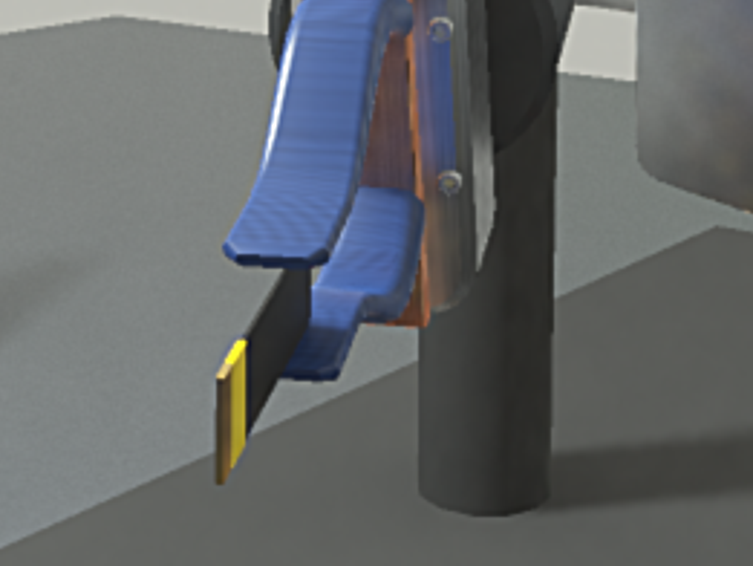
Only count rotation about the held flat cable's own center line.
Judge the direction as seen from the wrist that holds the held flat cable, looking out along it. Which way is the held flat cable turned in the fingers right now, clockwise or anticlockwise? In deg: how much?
Anticlockwise, 6 deg
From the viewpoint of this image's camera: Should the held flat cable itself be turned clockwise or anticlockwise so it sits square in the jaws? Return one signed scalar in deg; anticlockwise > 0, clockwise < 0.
6
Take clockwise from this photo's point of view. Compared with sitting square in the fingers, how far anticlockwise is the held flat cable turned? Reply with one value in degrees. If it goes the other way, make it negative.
-6
